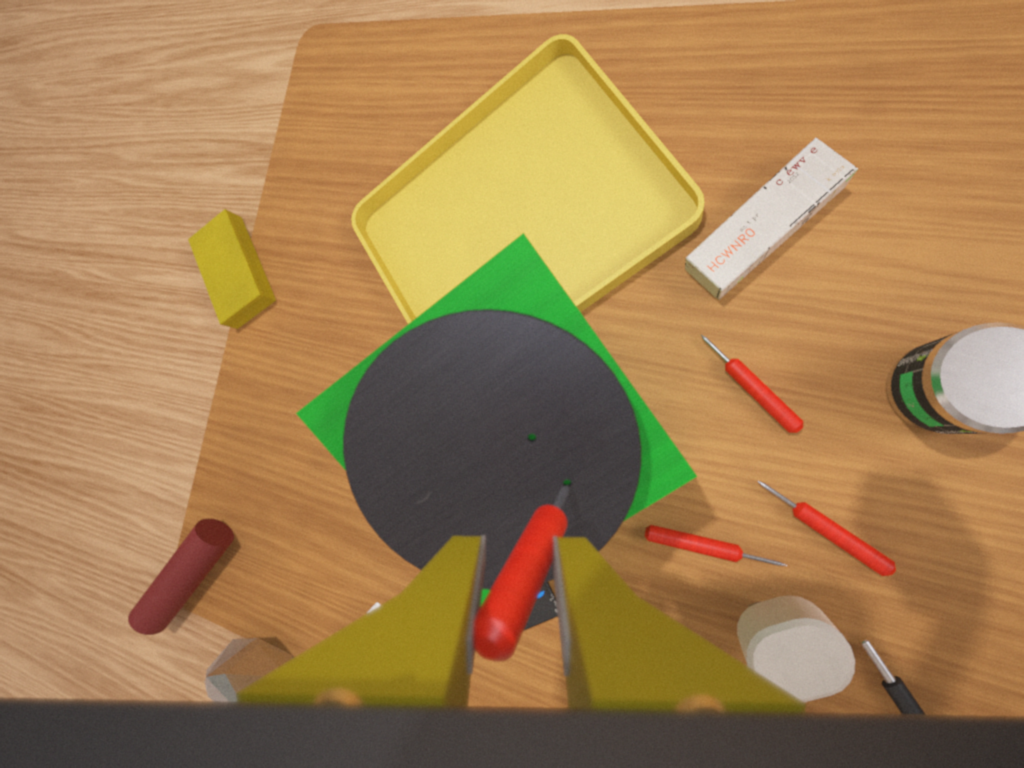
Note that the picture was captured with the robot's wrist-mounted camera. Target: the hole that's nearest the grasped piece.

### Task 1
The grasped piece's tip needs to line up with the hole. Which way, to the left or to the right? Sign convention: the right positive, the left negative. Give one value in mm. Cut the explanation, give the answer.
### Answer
0

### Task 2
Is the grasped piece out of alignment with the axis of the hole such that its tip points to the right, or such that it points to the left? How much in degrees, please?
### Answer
Right, 14°

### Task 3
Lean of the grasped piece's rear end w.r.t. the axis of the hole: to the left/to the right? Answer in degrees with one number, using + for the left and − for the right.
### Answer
14

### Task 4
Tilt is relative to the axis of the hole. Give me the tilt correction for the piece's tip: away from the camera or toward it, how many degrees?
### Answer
Toward the camera, 2°
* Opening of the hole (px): (567, 483)
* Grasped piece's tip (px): (567, 485)
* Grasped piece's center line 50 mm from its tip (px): (509, 602)
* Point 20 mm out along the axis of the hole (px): (570, 520)
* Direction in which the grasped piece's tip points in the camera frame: [0.31, -0.23, 0.92]
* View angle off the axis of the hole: 25°
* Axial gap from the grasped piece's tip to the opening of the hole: 1 mm
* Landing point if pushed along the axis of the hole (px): (567, 483)
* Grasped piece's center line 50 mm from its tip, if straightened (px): (579, 614)
